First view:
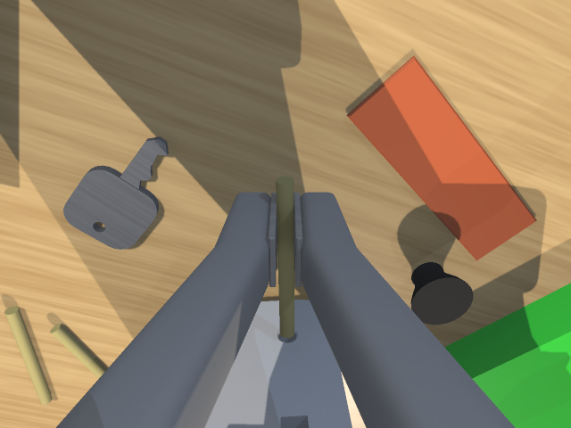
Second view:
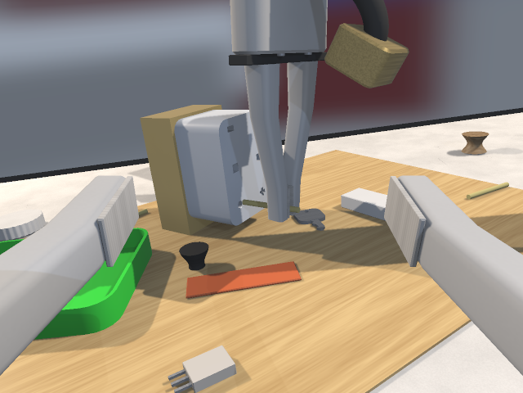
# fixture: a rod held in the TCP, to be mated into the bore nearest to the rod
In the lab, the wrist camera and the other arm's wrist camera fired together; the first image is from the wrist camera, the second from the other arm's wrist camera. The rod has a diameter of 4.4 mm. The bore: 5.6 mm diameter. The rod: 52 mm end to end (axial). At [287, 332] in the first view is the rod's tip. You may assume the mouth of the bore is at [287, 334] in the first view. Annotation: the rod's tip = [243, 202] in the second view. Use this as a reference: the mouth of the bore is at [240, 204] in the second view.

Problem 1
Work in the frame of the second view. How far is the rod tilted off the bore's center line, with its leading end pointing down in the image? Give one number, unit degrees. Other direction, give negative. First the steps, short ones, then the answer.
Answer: Leading end at [243, 202]
50 mm back along its center line: [296, 209]
If it were straight, that would be at [297, 210]
The difference has a component of 0.5 px up in the image
At about 1.34 px/mm, that's 0.5 / 1.34 = 0.4 mm
Its rear end leans asin(0.4 / 50) = 0° that way
Answer: 0

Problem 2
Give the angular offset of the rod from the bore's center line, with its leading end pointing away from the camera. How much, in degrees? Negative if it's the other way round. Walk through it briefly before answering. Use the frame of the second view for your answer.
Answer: Leading end at [243, 202]
50 mm back along its center line: [296, 209]
If it were straight, that would be at [297, 210]
The difference has a component of 0.5 px closer to the camera
At about 0.65 px/mm, that's 0.5 / 0.65 = 0.8 mm
Its rear end leans asin(0.8 / 50) = 1° that way, so its leading end points farther from the camera
Answer: 1

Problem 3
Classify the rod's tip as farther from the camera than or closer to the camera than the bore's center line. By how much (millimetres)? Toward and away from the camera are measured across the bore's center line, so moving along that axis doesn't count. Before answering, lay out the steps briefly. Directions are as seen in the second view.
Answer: The second view: leading end at [243, 202], bore at [240, 204]
The first view: leading end at [287, 332], bore at [287, 334]
Let g be the gap along the axis, d the offset away from the second view's camera, and s the offset downward in the second view
s ≈ -2.6 mm
In the second view it looks 2.5 mm out along the axis: 0.8 g + 0.6 d = 2.5
In the first view it looks -0.1 mm across the axis (right is positive): -0.91 d + 0.41 s = -0.1
Solving: g = 3.9 mm, d = -1.1 mm
Answer: closer, 1.1 mm

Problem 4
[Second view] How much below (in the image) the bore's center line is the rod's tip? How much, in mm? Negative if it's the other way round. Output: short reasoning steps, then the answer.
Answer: Leading end at [243, 202], bore at [240, 204]
Gap along the axis ≈ 3.9 mm
Pushed straight in, it lands at [240, 201]
Its miss has a component of 3.1 px up in the image
Scale that way ≈ 1.22 px/mm
Offset = 3.1 / 1.22 = 2.5 mm
Answer: -2.5
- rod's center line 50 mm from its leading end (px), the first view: [284, 186]
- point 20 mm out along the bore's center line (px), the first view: [286, 285]
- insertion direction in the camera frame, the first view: [0.02, 0.86, 0.51]
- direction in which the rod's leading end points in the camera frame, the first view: [0.01, 0.86, 0.52]
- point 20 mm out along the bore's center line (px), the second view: [260, 207]
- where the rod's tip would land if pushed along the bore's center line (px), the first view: [287, 341]

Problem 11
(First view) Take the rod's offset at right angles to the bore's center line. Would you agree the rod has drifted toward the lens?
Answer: Yes

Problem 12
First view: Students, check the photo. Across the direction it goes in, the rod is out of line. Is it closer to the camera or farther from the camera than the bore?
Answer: Closer
